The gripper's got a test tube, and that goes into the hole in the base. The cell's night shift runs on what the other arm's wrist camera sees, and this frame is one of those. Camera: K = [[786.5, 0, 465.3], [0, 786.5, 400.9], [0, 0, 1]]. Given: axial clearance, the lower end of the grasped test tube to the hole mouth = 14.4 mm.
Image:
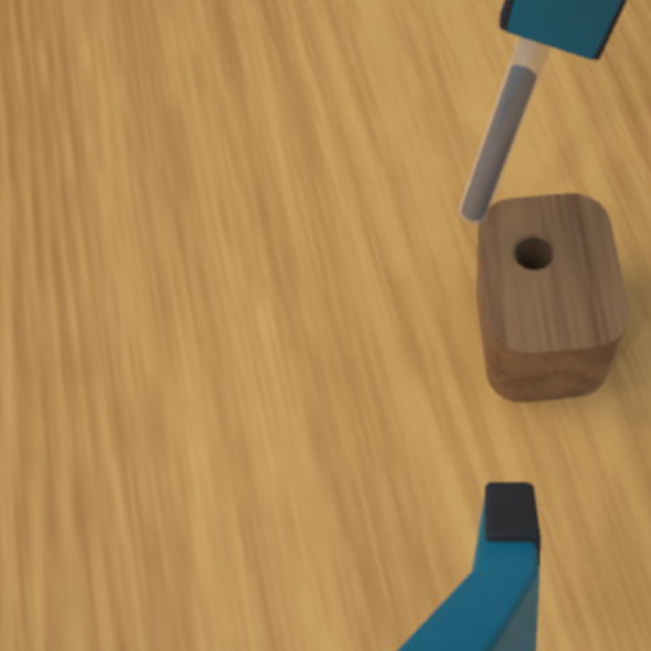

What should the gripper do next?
Swing the test tube's back end 15 degrees left and 20 degrees to the near side, pivoting on its bottom. Move the test tube 20.1 mm right and 1.6 mm to the near side. Then slide it straight in.
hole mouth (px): (534, 252)
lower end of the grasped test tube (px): (471, 216)
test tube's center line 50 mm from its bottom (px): (528, 59)
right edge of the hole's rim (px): (553, 253)
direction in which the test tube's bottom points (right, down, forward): [-0.29, 0.63, 0.72]
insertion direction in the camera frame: [0.00, 0.38, 0.93]
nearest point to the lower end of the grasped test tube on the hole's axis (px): (538, 225)
